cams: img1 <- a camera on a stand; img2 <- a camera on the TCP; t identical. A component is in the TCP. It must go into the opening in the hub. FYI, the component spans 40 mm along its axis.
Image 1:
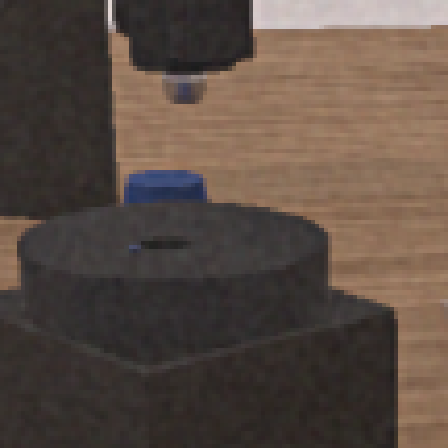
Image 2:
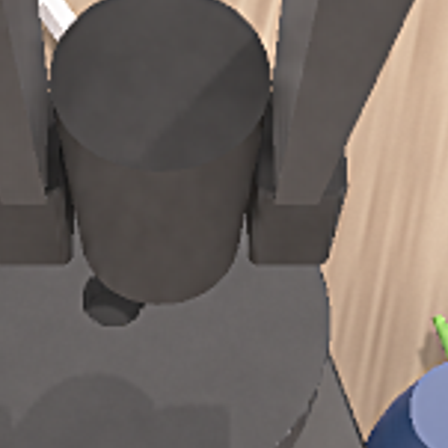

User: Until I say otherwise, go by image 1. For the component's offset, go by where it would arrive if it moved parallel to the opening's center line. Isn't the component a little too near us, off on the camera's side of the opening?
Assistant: No
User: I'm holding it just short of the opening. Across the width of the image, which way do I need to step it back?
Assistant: To the left.
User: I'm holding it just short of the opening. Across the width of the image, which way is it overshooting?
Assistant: To the right.
